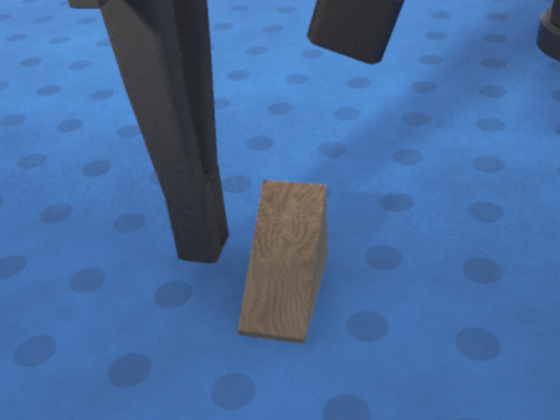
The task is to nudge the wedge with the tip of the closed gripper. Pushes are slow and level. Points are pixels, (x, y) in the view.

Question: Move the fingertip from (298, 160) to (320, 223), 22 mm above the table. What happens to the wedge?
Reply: It slides, and turns clockwise by about 15° (seen from above).
